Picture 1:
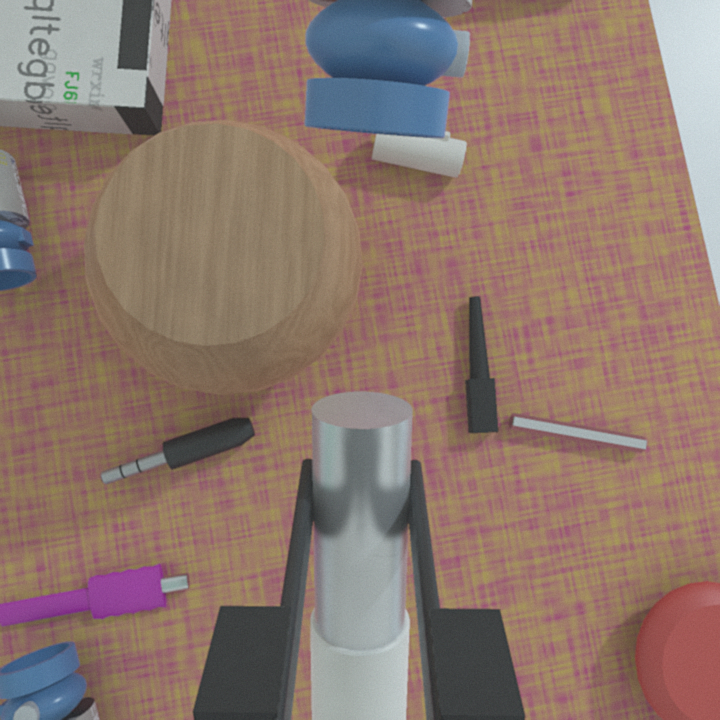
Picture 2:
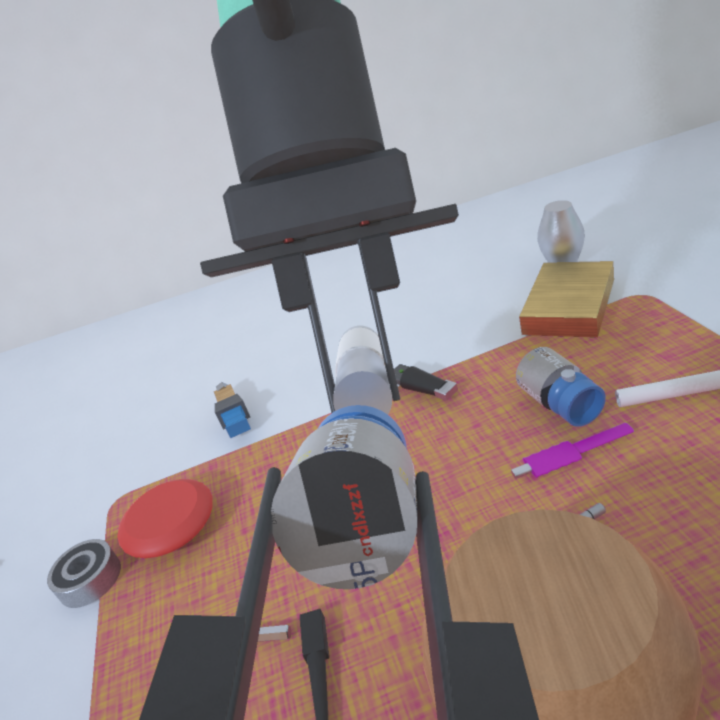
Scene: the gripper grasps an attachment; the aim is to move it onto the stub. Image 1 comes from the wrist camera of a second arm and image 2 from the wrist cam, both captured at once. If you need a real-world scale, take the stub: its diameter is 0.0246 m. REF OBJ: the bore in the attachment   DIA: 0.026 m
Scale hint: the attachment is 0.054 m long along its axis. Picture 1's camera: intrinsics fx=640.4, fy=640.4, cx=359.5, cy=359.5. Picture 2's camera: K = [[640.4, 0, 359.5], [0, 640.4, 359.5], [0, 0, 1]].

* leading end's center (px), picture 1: (374, 132)
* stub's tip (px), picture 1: (362, 408)
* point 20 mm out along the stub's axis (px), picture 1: (362, 329)
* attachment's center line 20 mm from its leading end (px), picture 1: (383, 30)
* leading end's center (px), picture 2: (359, 451)
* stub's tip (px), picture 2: (362, 400)
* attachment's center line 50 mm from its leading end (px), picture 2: (344, 514)
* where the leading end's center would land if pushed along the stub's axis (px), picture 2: (358, 403)
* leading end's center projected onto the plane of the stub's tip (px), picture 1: (370, 407)
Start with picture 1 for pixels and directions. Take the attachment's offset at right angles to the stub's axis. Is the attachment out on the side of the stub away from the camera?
Yes
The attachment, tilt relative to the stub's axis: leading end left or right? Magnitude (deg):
left, 4.2 deg
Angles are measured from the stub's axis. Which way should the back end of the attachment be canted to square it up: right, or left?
It should be canted left.
